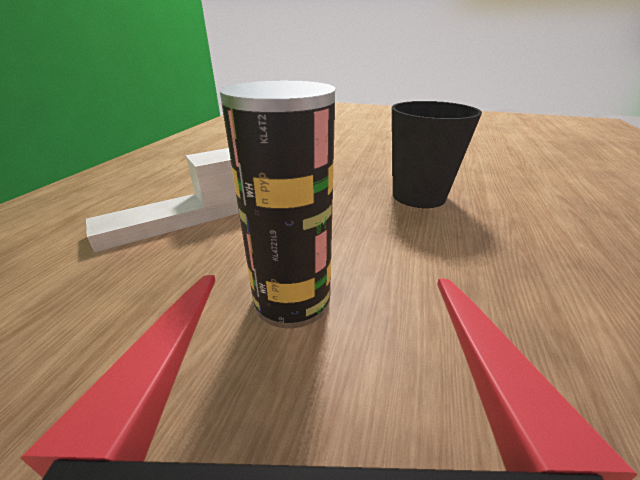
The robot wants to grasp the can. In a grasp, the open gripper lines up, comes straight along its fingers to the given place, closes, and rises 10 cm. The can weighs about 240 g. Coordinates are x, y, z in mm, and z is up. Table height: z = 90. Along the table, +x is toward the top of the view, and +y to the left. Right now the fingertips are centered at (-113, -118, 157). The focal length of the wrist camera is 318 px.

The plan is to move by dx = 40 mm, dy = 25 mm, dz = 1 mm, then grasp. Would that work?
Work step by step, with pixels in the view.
Open fingertips: (188, 228) and (367, 230)
Their height above the table: 68 mm
Way in: clear.
The fingers overlap it by 9 mm from their tips.
They only catch its edge, so the first finger pushes it aside.
Answer: No

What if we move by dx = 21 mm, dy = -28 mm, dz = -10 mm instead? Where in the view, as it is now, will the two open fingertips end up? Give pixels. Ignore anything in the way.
(285, 265) and (477, 268)

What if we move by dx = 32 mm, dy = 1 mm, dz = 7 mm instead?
(228, 226) and (419, 229)
